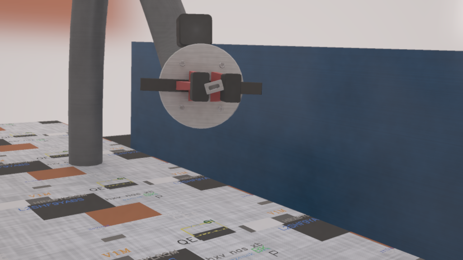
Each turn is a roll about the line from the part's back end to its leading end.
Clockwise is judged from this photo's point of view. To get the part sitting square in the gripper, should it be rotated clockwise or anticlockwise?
clockwise
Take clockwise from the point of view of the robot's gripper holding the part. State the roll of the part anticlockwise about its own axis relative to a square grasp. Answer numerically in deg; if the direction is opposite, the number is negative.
-18
